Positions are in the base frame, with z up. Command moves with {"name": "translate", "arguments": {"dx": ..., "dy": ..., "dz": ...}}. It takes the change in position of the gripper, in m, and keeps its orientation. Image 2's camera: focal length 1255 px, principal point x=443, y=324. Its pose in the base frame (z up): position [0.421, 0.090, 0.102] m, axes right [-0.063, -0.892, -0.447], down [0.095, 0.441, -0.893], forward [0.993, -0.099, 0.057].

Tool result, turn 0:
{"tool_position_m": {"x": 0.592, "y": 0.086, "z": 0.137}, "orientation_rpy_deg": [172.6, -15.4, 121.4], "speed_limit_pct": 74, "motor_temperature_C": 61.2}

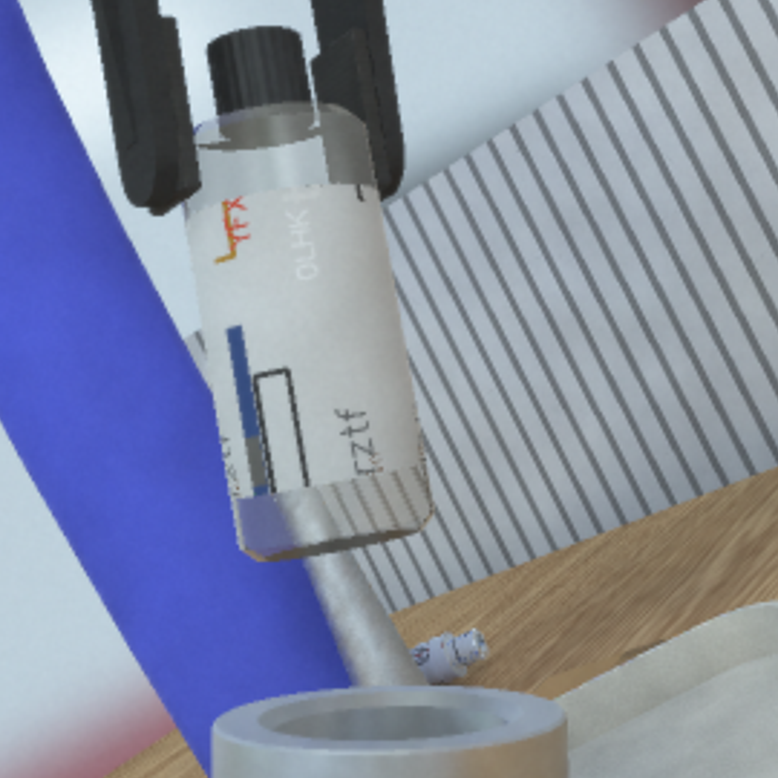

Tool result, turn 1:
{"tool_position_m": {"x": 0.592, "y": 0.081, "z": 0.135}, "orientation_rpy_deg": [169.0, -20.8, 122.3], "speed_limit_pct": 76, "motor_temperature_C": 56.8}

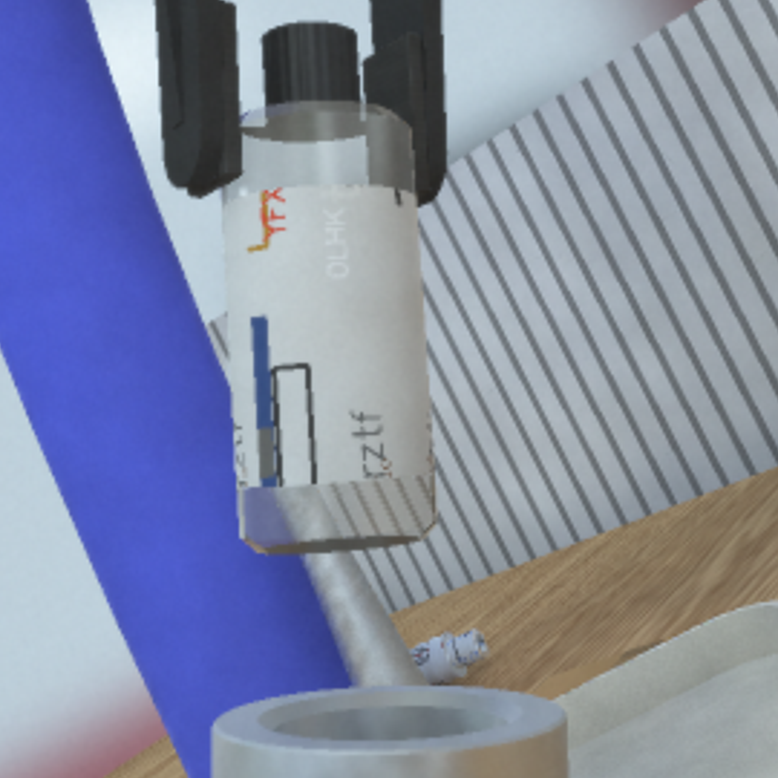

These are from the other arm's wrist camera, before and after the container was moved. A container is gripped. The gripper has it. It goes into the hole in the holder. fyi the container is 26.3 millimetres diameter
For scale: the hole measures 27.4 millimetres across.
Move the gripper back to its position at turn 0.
{"name": "translate", "arguments": {"dx": 0.000, "dy": 0.005, "dz": 0.002}}
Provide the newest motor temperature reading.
56.8 C
